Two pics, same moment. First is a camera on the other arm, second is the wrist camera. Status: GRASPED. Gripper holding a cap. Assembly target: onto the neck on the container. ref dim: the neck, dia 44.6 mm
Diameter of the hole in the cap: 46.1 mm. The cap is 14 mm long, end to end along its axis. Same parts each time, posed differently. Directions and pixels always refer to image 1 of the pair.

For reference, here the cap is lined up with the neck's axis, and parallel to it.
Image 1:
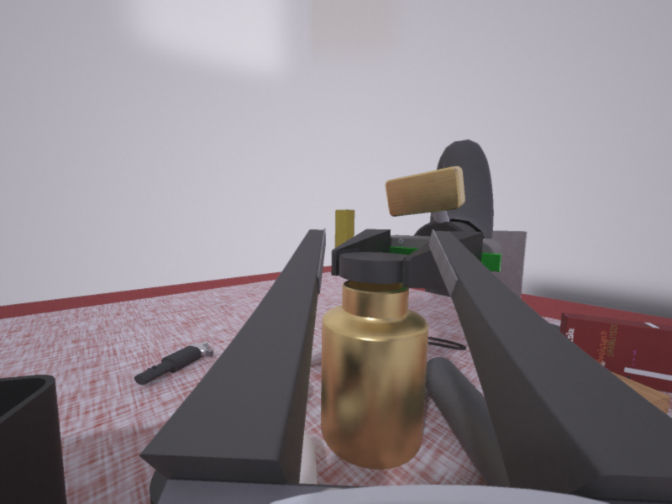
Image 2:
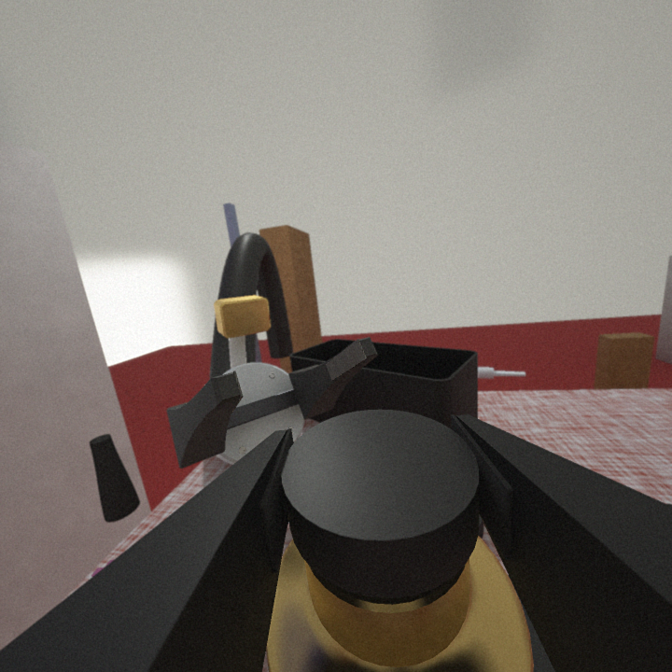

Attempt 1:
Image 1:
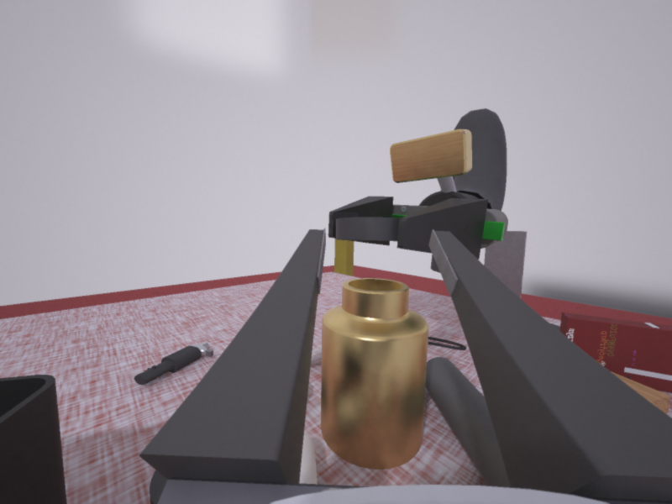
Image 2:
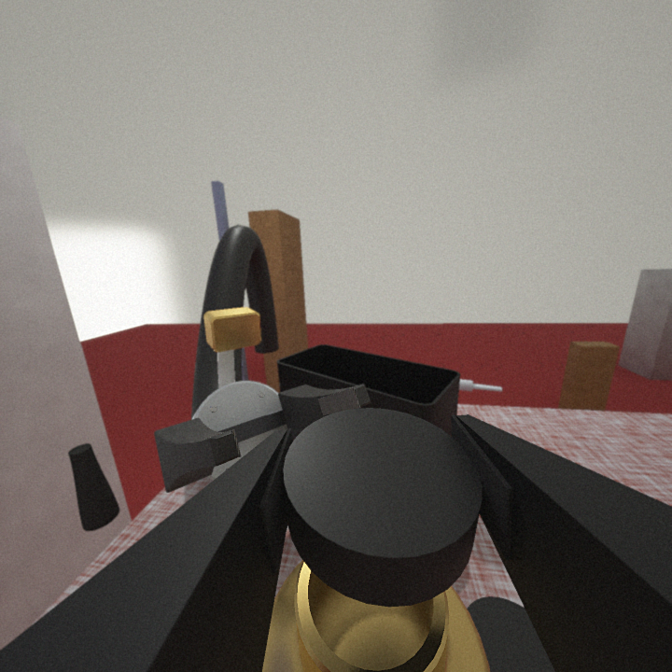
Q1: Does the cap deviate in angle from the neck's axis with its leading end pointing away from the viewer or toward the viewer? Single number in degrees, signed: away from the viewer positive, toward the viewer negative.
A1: -3

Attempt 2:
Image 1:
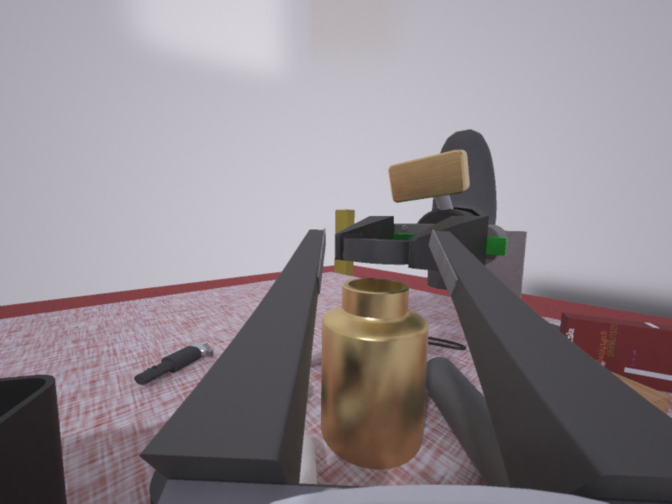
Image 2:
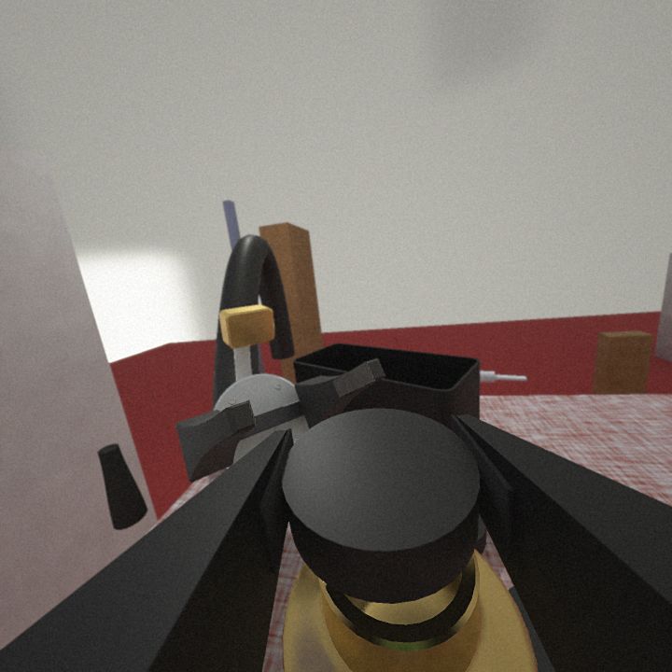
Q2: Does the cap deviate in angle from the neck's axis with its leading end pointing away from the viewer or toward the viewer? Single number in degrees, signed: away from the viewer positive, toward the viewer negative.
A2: -2
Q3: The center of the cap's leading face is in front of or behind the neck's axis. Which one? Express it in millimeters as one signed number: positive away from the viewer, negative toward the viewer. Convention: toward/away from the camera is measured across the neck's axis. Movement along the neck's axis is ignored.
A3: -1.3

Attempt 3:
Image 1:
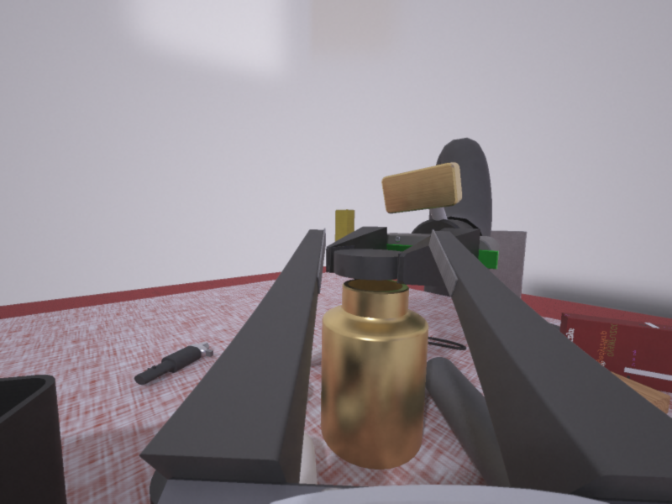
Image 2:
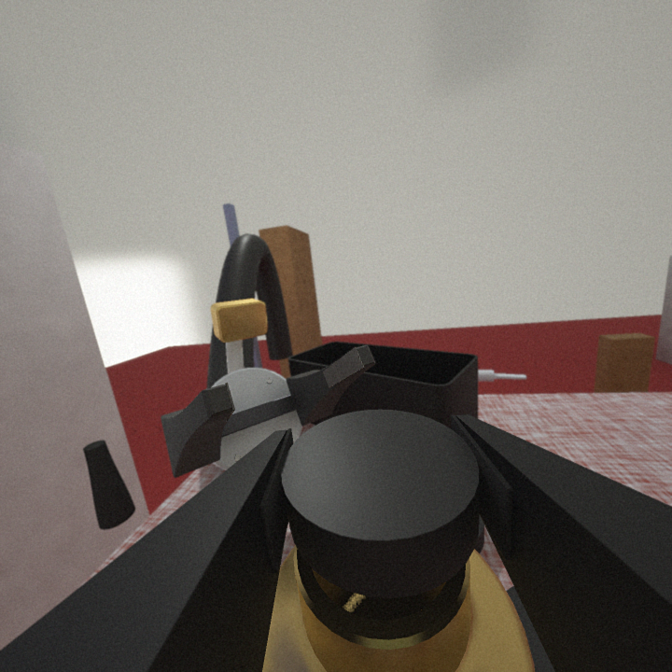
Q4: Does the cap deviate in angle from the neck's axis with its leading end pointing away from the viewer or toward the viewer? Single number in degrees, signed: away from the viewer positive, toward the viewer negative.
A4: 0
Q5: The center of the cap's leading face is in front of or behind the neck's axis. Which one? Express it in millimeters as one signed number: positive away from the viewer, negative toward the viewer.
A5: -2.8

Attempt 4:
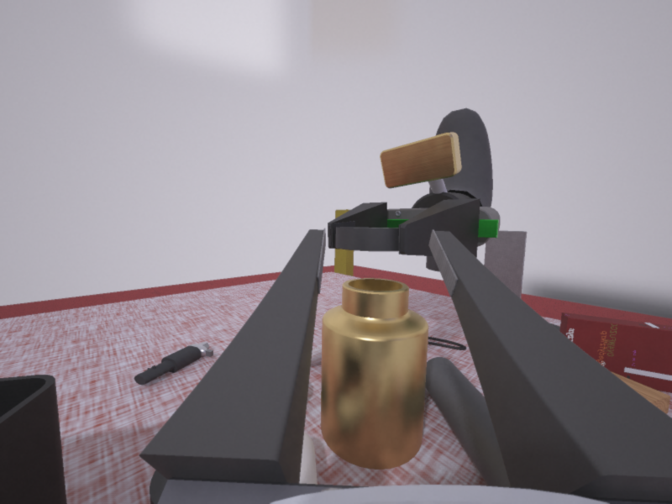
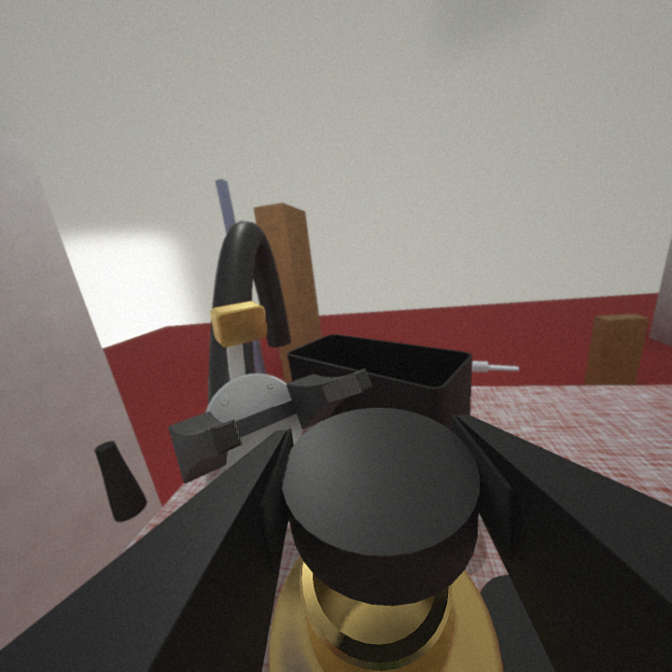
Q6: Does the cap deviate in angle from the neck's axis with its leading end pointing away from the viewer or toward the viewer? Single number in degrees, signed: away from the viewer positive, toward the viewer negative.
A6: 0
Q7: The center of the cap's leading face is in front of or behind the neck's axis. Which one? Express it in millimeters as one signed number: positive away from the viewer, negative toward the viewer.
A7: 1.8
